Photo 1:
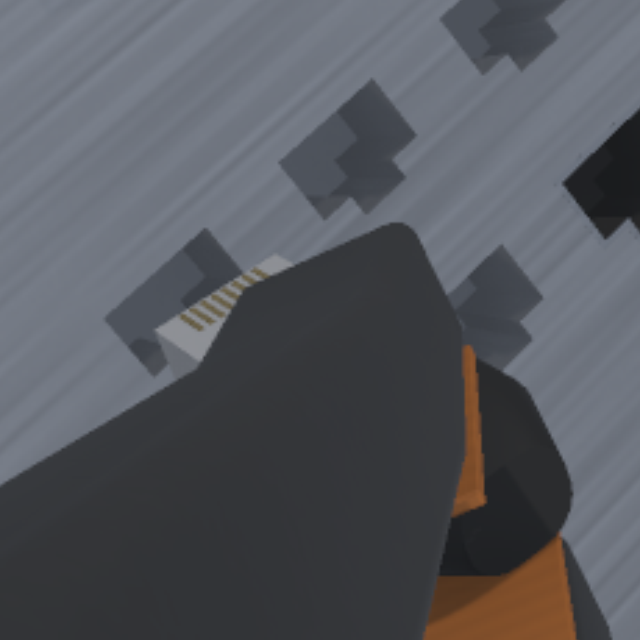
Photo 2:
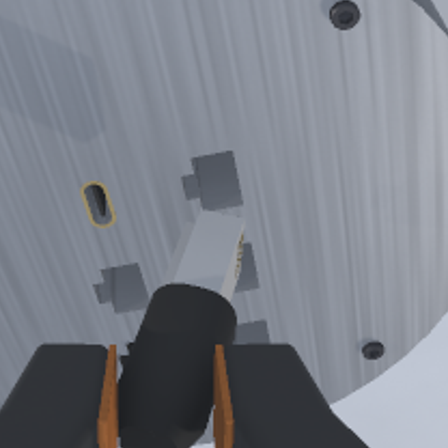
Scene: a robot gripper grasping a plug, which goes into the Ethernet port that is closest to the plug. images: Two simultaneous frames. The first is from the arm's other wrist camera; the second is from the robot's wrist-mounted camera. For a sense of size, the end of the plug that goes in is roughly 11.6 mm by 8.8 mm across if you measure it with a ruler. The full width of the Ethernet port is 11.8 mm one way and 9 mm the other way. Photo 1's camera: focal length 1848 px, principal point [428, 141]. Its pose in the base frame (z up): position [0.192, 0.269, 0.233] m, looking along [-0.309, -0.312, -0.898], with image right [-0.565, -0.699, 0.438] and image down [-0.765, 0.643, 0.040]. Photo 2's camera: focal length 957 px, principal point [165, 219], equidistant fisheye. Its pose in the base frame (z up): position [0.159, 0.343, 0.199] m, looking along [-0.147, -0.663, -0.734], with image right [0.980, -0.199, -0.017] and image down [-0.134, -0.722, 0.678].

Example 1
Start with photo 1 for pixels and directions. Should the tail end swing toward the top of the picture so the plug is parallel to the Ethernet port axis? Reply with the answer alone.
yes

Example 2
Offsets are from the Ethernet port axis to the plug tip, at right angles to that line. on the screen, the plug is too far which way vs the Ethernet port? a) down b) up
a

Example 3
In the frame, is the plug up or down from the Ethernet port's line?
It's down from the line in the frame.

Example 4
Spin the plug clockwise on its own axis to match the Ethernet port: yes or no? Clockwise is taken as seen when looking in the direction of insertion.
no

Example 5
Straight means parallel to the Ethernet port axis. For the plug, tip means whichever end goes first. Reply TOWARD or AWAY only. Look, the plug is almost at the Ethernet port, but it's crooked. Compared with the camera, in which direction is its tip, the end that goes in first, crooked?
TOWARD

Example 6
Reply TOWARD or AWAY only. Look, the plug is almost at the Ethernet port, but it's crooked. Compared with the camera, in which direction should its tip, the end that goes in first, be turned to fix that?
AWAY
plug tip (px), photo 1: [227, 323]
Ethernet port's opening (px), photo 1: [179, 301]
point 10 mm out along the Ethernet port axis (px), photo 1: [213, 309]
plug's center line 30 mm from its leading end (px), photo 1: [451, 468]
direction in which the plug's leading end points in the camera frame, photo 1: [-0.58, -0.24, 0.78]
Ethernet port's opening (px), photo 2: [217, 182]
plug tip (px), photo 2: [221, 239]
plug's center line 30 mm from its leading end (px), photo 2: [164, 401]
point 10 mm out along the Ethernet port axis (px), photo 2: [223, 223]
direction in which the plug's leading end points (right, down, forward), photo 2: [0.29, -0.69, 0.66]
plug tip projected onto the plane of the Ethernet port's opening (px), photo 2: [213, 180]
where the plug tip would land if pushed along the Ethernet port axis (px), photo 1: [179, 311]

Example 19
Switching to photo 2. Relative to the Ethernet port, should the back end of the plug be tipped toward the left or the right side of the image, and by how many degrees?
Toward the right side, 20.2 degrees

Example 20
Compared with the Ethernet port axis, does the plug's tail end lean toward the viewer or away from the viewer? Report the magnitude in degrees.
away, 1.6 degrees

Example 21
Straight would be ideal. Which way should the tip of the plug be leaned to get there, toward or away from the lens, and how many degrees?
Away from the lens, 1.6°

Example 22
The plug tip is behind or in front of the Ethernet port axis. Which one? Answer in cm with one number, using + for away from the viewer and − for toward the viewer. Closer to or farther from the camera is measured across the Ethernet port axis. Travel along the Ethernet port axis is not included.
-0.05

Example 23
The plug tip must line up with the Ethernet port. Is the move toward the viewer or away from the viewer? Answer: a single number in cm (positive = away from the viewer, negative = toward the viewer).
+0.05
